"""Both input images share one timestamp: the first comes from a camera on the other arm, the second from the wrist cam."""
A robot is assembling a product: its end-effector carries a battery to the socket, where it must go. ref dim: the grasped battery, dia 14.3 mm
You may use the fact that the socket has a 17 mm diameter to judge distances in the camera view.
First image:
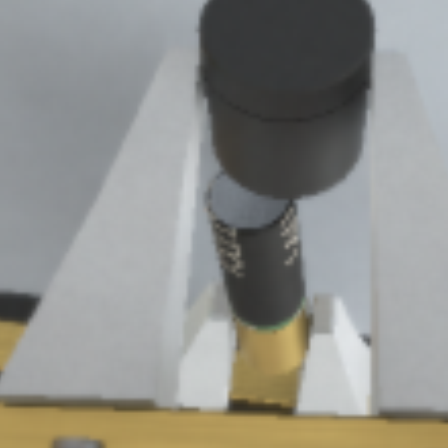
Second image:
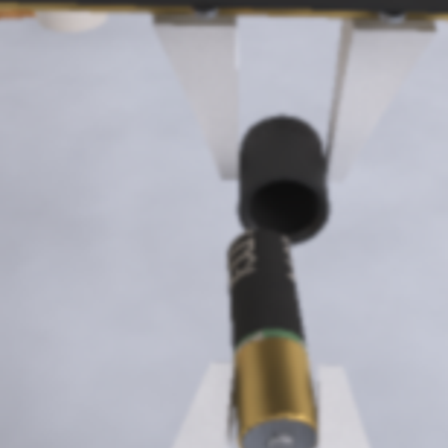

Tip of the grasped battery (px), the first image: (249, 194)
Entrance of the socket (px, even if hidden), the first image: (288, 133)
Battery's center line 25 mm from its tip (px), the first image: (263, 275)
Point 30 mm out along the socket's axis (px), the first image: (289, 232)
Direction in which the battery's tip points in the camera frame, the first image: [-0.06, -0.70, -0.72]
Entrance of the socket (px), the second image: (283, 212)
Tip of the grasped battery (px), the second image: (258, 253)
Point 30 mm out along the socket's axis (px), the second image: (287, 306)
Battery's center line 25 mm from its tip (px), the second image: (267, 334)
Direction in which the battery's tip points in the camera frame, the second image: [-0.08, -0.73, 0.68]
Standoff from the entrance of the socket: 1.6 cm
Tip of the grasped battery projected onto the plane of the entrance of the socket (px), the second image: (258, 208)
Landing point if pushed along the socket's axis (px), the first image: (245, 139)
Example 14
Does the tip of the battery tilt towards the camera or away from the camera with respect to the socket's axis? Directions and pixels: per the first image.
Away
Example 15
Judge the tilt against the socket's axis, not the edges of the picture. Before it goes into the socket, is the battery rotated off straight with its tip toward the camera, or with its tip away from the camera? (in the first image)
It's rotated with its tip away from the camera.
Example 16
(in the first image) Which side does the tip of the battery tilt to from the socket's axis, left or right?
Left
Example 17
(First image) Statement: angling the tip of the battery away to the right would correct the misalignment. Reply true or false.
true
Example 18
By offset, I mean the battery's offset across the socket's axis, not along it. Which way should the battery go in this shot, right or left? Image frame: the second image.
It should go right.
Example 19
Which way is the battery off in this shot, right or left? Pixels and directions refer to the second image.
It's off to the left.
